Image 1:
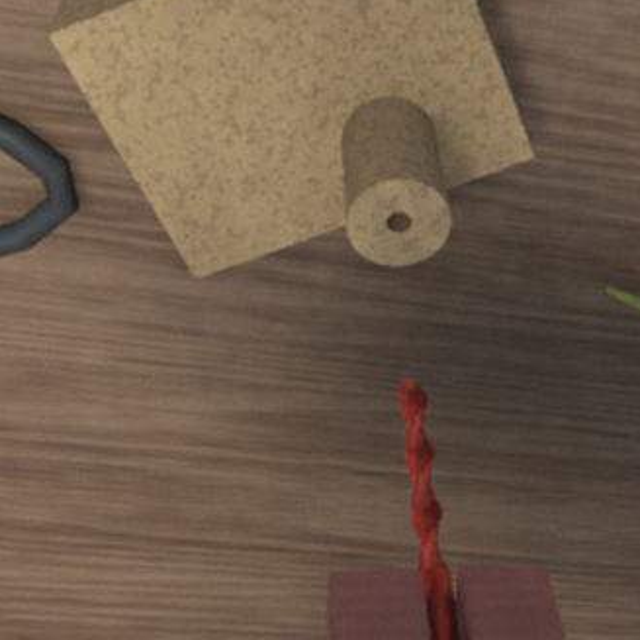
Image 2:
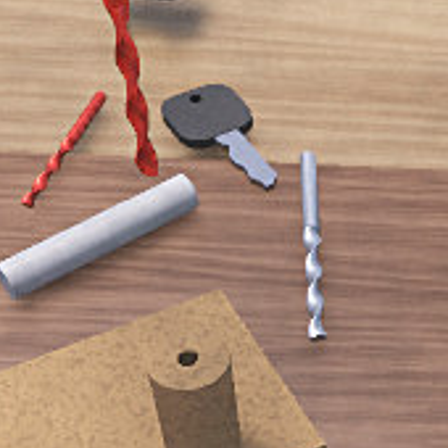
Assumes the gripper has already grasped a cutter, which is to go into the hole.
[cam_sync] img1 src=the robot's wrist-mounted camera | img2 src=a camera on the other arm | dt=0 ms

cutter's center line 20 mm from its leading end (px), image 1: (426, 509)
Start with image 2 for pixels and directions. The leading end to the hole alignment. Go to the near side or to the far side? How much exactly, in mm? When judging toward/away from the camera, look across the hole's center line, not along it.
3.6 mm to the near side
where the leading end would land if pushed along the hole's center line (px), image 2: (181, 344)
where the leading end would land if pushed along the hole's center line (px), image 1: (391, 204)
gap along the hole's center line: 41.4 mm
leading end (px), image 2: (148, 172)
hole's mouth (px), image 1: (398, 223)
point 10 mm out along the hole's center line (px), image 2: (181, 321)
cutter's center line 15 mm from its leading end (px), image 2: (132, 91)
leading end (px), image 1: (412, 388)
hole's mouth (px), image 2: (187, 357)
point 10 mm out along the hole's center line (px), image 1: (403, 261)
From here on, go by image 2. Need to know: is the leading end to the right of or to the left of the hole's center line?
left
